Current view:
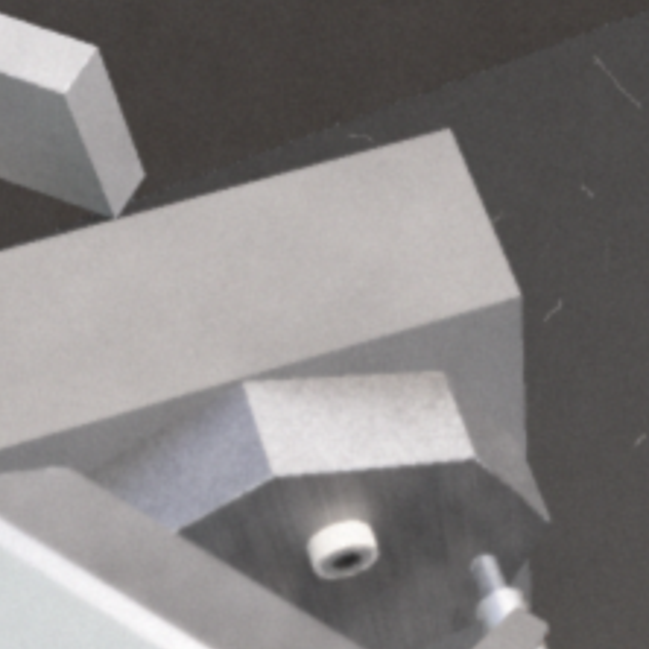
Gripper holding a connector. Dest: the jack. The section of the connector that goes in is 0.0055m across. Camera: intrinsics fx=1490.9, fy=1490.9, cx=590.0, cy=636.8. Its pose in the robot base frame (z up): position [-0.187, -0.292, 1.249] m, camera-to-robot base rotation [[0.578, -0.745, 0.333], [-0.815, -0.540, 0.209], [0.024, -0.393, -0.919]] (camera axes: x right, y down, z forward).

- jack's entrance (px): [346, 561]
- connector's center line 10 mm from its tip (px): [498, 599]
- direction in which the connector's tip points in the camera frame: [-0.37, -0.83, 0.42]
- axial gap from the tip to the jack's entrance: 6.6 mm
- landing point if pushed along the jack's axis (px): [471, 532]
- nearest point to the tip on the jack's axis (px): [356, 589]

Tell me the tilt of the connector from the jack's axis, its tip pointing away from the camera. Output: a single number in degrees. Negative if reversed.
+4

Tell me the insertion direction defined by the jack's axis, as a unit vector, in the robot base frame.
[0.56, 0.83, 0.00]

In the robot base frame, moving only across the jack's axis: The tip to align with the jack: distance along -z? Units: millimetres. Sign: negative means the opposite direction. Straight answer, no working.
-4.6

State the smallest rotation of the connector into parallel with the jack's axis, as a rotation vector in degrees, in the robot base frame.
[3, -2, -1]

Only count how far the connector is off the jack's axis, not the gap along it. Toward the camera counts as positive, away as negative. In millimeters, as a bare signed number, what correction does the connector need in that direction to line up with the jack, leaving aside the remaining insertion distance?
6.4

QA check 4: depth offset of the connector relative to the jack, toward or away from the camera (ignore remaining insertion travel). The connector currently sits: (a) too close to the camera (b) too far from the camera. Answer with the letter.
b

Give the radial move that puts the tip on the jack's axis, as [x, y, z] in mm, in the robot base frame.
[-21.6, 14.6, 4.6]
